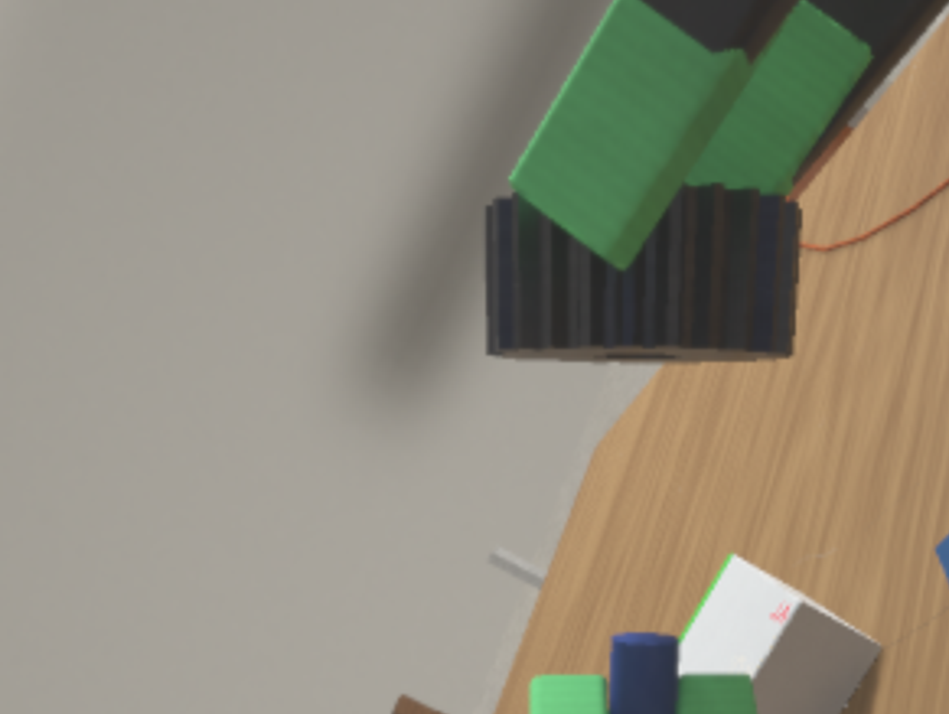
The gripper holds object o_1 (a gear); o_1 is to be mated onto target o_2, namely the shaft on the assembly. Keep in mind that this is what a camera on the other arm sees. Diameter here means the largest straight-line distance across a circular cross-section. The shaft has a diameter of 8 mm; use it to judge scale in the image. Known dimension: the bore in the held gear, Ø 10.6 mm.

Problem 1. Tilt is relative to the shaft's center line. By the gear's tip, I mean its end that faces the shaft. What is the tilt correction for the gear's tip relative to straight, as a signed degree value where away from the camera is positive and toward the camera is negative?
-1.5°
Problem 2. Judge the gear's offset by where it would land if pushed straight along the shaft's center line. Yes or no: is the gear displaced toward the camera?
No
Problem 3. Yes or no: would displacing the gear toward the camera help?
Yes
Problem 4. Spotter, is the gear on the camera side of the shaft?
No
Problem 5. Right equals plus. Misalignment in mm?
-2 mm
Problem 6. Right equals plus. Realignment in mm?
2 mm
